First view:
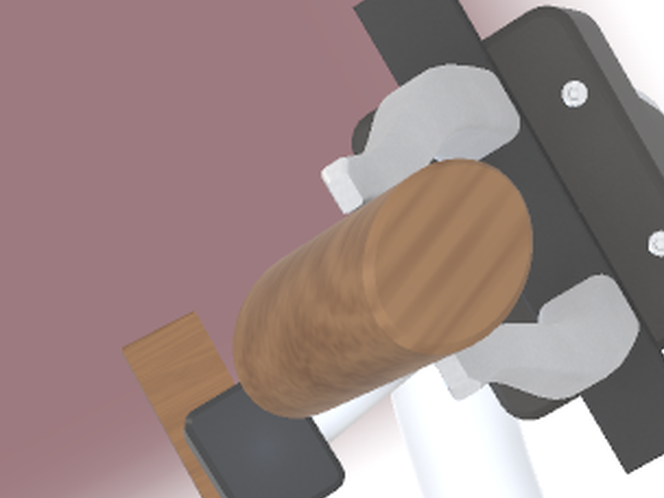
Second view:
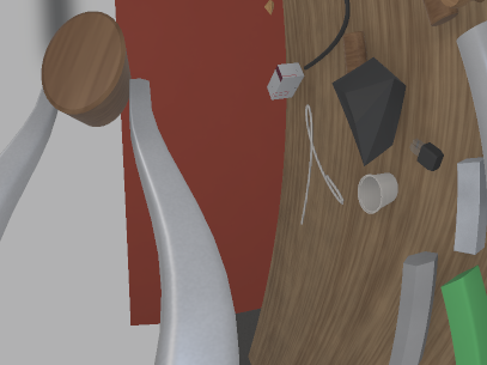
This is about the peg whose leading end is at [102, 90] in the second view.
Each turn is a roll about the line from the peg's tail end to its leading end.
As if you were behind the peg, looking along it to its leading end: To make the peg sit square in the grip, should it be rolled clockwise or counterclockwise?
Counterclockwise
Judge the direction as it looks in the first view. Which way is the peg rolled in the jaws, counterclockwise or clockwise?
Counterclockwise
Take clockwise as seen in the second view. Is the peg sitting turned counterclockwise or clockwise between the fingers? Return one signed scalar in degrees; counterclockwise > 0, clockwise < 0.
-19.1
